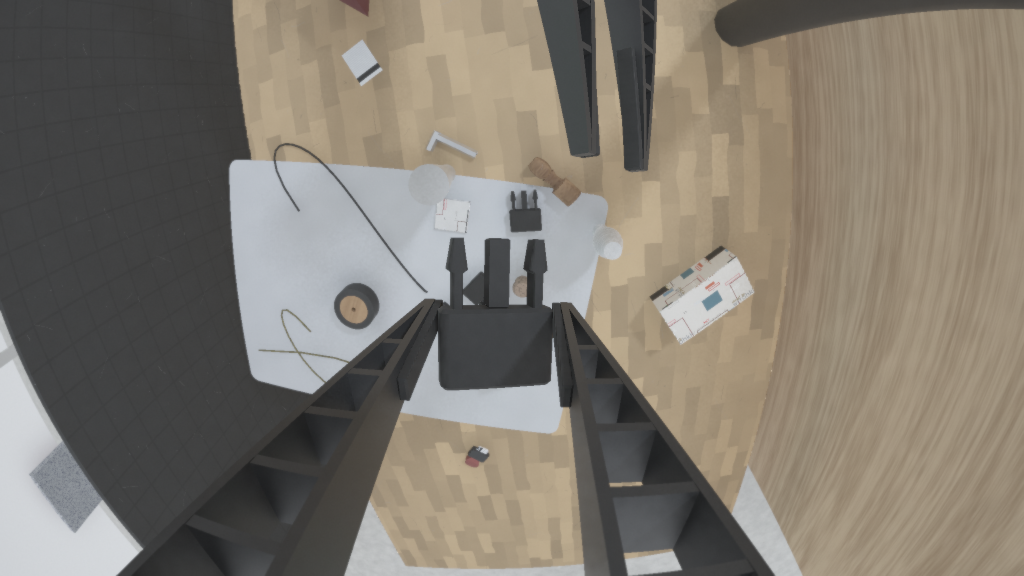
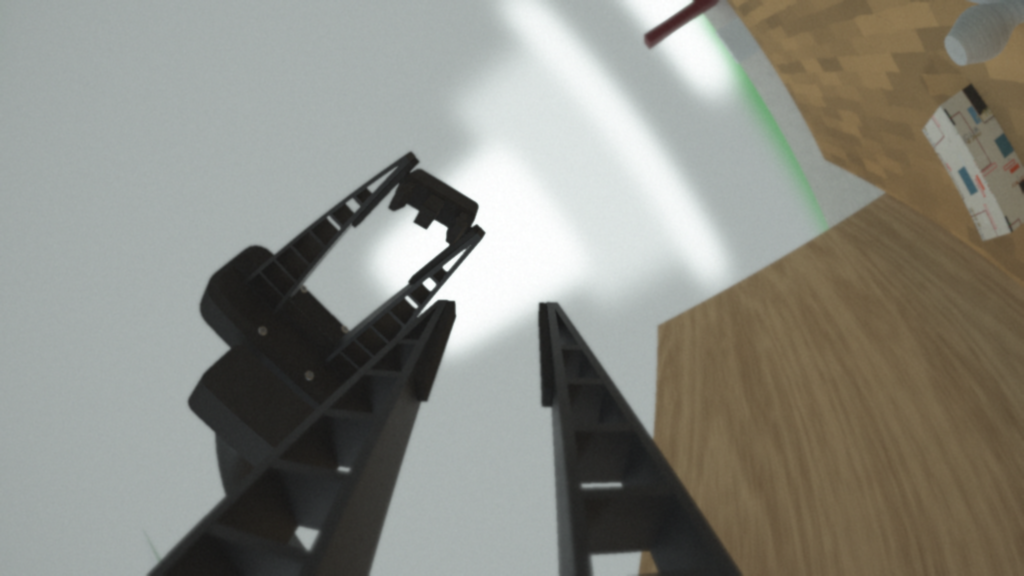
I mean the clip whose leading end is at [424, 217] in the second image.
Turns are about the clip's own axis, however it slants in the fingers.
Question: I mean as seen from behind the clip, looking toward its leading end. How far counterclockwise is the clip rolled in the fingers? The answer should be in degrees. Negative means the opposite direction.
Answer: -17
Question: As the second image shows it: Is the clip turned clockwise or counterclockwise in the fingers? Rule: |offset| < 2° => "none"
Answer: counterclockwise
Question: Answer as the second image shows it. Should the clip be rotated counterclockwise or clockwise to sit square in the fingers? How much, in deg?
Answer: clockwise, 17°
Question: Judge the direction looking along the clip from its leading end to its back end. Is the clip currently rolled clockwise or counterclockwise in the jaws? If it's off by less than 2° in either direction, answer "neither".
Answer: counterclockwise
